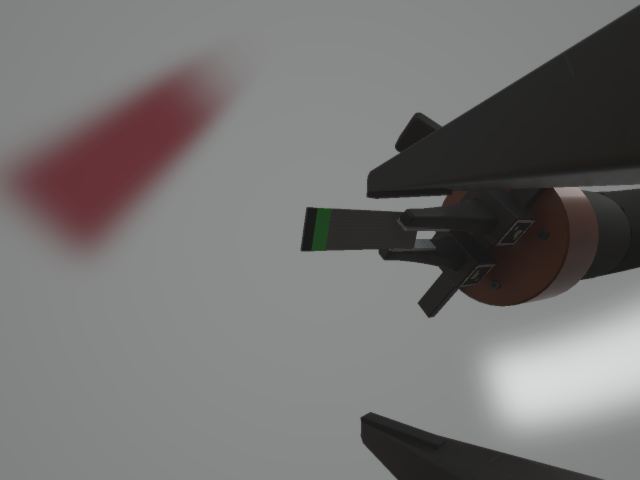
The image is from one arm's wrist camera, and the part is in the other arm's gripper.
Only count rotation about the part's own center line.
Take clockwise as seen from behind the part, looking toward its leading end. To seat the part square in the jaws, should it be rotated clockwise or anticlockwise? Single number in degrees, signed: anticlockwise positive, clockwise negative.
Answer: +29
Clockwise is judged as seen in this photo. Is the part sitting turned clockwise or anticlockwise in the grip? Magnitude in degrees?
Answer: Anticlockwise, 29 deg
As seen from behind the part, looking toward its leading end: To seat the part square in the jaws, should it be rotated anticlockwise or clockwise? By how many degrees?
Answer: Anticlockwise, 29 deg
